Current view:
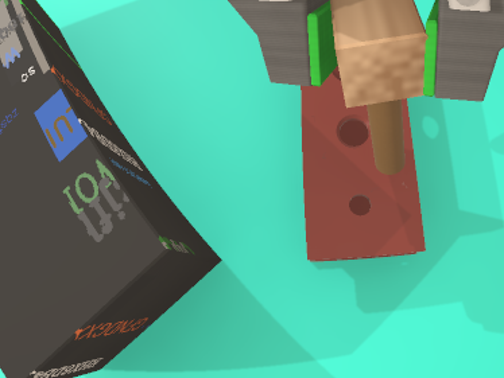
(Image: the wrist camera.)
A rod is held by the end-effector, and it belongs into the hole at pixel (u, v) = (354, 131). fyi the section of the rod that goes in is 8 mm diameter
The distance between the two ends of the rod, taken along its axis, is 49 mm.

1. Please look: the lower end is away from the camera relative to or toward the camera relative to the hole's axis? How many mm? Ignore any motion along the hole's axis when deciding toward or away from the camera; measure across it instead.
Toward, 8.6 mm
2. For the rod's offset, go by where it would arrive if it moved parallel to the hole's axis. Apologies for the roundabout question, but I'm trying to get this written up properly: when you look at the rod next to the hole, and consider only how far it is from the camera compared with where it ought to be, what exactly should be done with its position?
Move it farther from the camera
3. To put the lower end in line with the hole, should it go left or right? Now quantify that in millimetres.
Left, 12.1 mm
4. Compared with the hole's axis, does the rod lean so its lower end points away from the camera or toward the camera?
Toward
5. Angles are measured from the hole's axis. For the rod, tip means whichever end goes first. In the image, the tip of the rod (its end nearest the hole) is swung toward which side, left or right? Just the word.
right
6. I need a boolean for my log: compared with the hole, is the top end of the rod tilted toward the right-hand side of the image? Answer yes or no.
no
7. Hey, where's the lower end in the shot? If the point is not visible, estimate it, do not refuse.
(390, 164)
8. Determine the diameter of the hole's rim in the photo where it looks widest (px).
30 px
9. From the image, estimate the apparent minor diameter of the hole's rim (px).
28 px
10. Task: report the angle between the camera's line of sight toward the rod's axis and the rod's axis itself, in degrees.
35°
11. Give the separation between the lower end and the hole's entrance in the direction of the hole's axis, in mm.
6.6 mm
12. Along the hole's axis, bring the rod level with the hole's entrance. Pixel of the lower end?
(387, 170)
